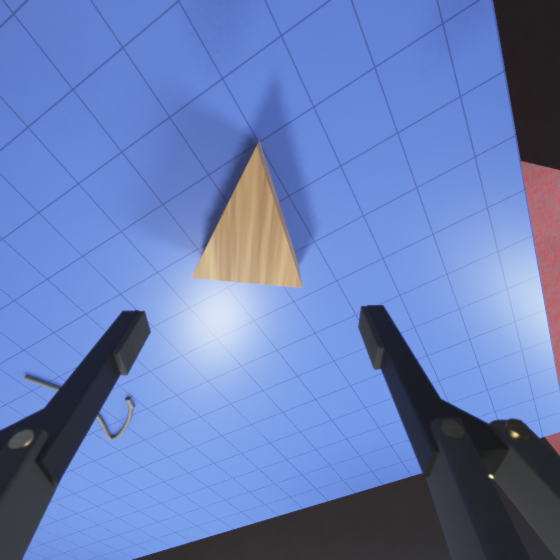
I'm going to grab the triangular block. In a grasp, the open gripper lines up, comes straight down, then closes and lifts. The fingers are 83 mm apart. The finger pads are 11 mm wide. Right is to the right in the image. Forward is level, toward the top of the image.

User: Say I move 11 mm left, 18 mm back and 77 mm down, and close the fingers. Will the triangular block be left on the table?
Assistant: No.
